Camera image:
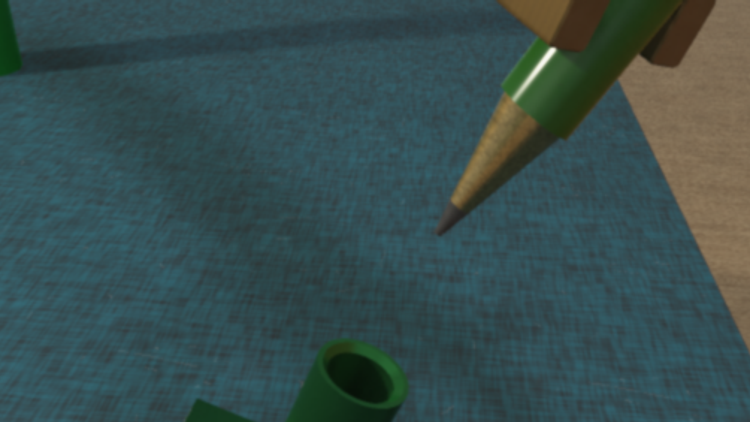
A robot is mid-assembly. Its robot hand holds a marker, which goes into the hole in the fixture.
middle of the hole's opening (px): (363, 372)
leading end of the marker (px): (437, 234)
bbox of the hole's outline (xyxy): [329, 347, 397, 398]
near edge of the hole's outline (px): (353, 392)
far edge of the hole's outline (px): (373, 353)
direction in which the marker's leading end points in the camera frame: [-0.59, 0.68, 0.44]
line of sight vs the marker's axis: 73.1°
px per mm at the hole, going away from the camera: 2.2
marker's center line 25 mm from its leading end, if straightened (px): (486, 141)
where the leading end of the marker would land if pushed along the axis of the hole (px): (363, 372)

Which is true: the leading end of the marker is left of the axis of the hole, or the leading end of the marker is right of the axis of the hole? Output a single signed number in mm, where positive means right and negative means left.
-0.1

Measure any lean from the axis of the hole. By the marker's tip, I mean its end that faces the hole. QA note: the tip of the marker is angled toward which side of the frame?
Left

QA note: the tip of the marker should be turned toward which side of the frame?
Right

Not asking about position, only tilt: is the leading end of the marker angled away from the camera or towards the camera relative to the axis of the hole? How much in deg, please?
8.8° towards
